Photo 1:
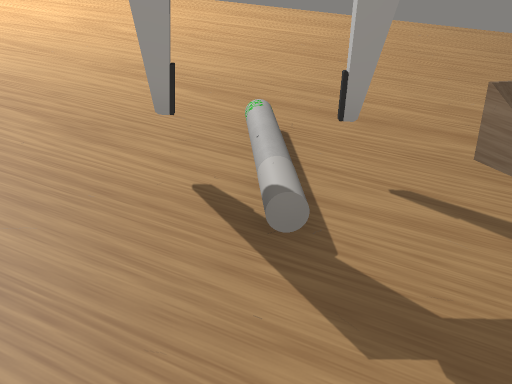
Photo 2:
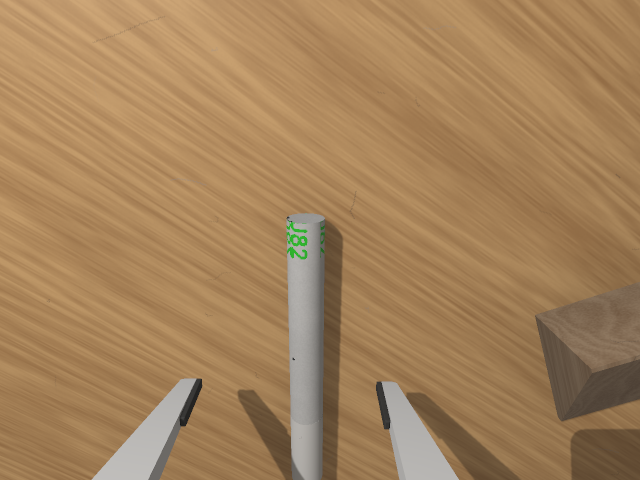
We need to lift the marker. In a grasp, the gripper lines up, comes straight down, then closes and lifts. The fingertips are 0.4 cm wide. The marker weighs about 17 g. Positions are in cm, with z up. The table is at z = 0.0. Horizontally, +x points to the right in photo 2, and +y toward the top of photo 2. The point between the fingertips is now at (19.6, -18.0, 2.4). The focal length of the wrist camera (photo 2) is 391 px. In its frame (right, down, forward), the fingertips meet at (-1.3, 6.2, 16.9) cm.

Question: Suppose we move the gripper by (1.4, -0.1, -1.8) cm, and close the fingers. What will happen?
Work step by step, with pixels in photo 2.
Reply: Open fingertips: (241, 358) and (398, 360)
Their height above the table: 0.6 cm
Way in: clear.
The fingers overlap it by 1.0 cm from their tips.
Width at the pads: 1.5 cm
Once gripped, the pads press on it head-on.
Weight: about 17 g
Center of mass: (306, 361), 0.0 cm horizontally from the middle of where it's gripped
The pads can hold that.
Answer: It's held firmly, and lifts cleanly.
